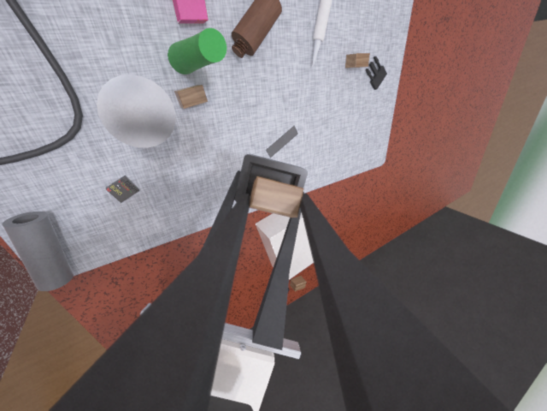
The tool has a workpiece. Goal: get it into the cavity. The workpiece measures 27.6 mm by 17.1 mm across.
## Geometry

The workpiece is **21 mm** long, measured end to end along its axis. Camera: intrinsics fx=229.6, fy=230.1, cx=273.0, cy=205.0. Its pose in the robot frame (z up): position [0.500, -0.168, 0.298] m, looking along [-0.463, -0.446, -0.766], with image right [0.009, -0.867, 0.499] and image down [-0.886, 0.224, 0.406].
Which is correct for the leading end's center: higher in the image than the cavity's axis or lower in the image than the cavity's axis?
Lower
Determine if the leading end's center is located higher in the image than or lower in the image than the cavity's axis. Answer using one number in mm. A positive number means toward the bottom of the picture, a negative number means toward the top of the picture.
+7
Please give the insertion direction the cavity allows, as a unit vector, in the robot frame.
[-0.24, -0.46, -0.85]
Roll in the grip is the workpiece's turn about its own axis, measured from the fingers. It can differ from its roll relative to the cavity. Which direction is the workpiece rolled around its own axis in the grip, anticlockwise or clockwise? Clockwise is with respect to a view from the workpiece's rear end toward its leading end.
Clockwise
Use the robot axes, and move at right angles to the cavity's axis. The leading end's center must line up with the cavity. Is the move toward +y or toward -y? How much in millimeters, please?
0 mm
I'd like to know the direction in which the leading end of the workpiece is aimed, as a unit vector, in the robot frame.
[-0.50, -0.29, -0.82]
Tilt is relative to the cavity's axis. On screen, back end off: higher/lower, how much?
Higher, 16°
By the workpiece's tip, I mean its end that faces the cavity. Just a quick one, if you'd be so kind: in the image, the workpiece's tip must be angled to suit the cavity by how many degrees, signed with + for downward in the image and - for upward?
-16°
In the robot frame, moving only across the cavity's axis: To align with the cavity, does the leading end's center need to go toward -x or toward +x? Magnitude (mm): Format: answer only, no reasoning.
+x, 7 mm
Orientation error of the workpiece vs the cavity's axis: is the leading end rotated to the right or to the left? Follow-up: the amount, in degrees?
Left, 8°
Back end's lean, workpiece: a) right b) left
a
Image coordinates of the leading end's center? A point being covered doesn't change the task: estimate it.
[271, 199]
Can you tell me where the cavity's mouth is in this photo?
[270, 186]
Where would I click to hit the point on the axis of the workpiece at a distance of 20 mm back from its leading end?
[277, 197]
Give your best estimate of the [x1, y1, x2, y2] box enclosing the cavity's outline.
[245, 165, 297, 206]
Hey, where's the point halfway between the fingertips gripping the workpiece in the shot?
[274, 199]
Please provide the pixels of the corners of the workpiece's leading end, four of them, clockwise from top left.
[255, 183], [293, 192], [288, 215], [249, 206]
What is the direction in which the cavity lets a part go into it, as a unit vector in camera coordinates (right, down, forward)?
[-0.03, -0.24, 0.97]
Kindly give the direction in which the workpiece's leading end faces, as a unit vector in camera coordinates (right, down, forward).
[-0.16, 0.04, 0.99]
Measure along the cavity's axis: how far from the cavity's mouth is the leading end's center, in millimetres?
Can't tell exactly when looking along the axis: about 2 to 19 mm. A look from the side would settle it.
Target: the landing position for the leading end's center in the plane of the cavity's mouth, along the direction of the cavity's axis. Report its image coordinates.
[271, 196]
